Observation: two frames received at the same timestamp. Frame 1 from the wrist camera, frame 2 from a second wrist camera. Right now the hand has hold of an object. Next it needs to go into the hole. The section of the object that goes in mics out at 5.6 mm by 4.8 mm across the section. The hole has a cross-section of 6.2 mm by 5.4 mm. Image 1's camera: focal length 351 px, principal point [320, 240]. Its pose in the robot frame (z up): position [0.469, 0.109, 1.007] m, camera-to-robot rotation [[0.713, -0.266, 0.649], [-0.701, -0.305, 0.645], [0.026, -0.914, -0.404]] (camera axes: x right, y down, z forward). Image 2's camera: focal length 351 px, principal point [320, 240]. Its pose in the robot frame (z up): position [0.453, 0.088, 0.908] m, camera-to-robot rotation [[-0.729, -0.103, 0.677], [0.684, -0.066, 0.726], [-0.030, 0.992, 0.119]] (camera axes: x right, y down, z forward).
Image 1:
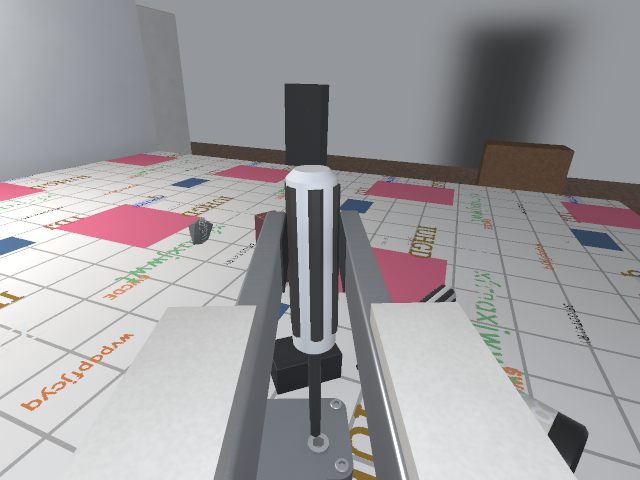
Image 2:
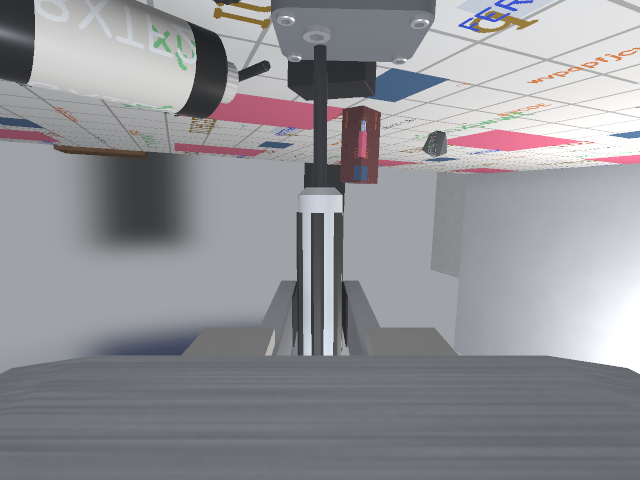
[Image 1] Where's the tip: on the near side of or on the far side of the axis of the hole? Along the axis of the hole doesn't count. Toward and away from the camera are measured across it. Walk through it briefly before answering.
Image 1: tip at [315, 432], hole at [318, 442]
Image 2: tip at [320, 46], hole at [316, 37]
Let g be the gap along the axis, d the offset away from image 1's camera, and s the offset to the right in image 1
s ≈ -1.6 mm
In image 1 it looks 3.9 mm out along the axis: 0.59 g + 0.81 d + 0.01 s = 3.9
In image 2 it looks 3.1 mm out along the axis: 0.92 g + 0.39 d - 0.01 s = 3.1
Solving: g = 1.9 mm, d = 3.5 mm
=> far side
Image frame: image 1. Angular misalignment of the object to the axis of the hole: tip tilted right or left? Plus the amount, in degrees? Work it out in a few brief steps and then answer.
Tip at [315, 432]
50 mm back along its center line: [314, 354]
If it were straight, that would be at [317, 354]
The difference has a component of 3.5 px left
At about 2.27 px/mm, that's 3.5 / 2.27 = 1.5 mm
Its back end leans asin(1.5 / 50) = 2° that way, so its tip points right
=> right, 2 deg
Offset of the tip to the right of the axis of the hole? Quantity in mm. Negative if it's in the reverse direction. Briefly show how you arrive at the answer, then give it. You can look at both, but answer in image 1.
Tip at [315, 432], hole at [318, 442]
Gap along the axis ≈ 1.9 mm
Pushed straight in, it lands at [315, 435]
Its miss has a component of 3.3 px left
Scale that way ≈ 2.02 px/mm
Offset = 3.3 / 2.02 = 1.6 mm
=> -1.6
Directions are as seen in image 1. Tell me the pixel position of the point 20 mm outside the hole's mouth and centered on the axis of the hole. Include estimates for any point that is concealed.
[319, 412]
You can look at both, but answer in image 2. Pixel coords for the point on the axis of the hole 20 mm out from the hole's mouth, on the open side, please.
[315, 91]
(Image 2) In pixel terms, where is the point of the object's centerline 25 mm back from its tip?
[320, 112]
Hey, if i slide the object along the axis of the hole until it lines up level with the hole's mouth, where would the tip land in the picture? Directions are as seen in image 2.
[320, 41]
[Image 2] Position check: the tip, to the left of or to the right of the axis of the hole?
right
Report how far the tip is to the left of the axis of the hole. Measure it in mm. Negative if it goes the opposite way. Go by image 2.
-1.5
